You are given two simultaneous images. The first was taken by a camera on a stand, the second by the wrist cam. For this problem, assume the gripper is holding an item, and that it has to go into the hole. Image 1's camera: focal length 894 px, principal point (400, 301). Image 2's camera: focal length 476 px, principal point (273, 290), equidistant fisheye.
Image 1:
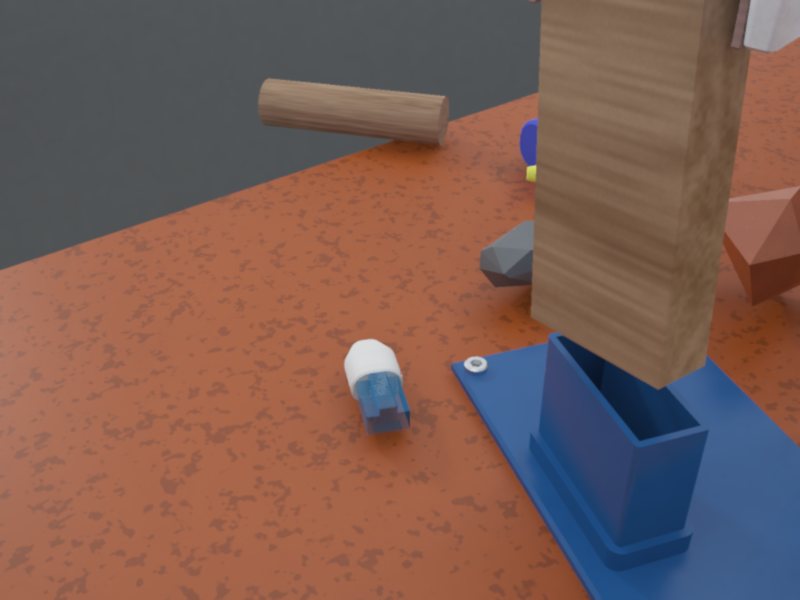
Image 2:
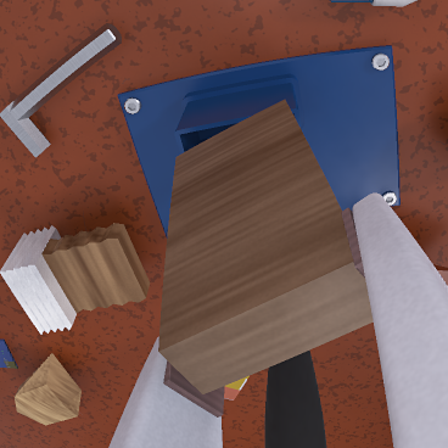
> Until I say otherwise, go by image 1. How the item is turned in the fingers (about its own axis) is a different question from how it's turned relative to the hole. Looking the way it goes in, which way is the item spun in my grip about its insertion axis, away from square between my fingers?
Clockwise
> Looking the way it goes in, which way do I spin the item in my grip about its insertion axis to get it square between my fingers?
Counterclockwise
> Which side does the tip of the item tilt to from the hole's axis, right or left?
right
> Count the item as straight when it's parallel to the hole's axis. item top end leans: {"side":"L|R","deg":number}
{"side":"L","deg":3}
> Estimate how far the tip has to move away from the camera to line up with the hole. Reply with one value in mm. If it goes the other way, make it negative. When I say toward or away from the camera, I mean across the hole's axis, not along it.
1.2
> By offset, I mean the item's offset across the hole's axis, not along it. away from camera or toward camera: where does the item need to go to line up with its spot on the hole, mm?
away from camera, 1.2 mm
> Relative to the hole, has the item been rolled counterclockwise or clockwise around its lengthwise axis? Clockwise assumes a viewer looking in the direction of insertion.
counterclockwise
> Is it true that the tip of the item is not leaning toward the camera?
No
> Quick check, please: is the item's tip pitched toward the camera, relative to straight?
Yes
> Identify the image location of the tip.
(613, 340)
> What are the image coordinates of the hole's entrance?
(623, 378)
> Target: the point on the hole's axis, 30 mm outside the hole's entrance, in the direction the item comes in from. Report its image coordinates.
(643, 263)
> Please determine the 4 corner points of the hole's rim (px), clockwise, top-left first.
(555, 336), (610, 325), (701, 425), (639, 441)
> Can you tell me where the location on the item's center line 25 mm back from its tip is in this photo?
(622, 233)
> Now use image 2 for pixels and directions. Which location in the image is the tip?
(240, 146)
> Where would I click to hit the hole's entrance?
(240, 143)
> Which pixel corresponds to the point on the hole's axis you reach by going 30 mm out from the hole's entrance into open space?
(236, 187)
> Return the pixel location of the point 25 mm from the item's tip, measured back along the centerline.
(247, 183)
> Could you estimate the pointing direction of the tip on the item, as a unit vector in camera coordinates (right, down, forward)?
[-0.13, -0.64, 0.76]
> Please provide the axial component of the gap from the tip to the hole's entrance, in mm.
10.7
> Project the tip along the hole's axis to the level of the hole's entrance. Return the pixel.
(241, 133)
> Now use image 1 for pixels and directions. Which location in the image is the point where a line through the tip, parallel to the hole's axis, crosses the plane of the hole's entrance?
(607, 378)
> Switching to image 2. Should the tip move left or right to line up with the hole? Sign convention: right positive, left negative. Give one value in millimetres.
0.0
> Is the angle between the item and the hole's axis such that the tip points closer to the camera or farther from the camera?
farther
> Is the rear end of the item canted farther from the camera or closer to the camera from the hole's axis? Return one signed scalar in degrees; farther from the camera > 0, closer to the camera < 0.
-2
